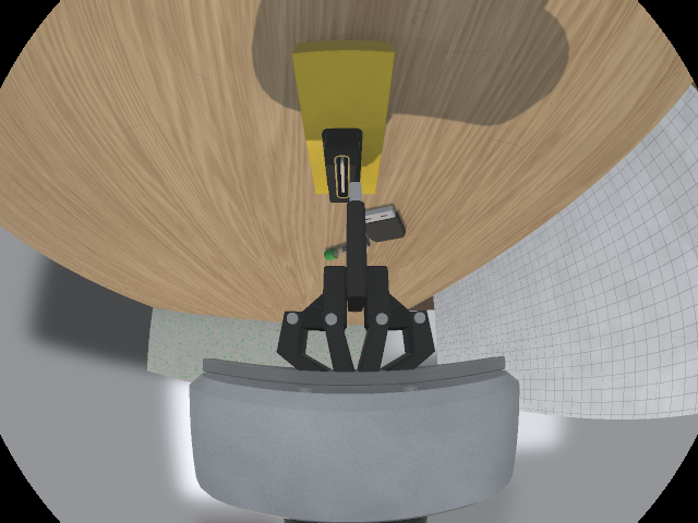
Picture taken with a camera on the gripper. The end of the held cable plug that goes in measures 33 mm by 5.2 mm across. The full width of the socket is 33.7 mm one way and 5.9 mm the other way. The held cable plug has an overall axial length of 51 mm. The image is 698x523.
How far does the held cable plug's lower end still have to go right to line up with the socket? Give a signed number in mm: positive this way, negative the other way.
-6.3
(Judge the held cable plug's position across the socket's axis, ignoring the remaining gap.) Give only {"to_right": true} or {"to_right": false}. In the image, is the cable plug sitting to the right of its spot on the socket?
{"to_right": true}
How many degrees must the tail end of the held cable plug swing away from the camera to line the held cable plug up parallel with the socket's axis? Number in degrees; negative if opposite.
0.0
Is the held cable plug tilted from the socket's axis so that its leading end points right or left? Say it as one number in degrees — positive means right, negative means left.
0.0
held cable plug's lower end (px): (354,202)
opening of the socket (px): (342,178)
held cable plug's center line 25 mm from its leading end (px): (355,247)
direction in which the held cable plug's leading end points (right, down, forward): [0.00, -0.93, 0.37]
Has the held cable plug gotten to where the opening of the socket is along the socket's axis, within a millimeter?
no
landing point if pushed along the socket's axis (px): (354,178)
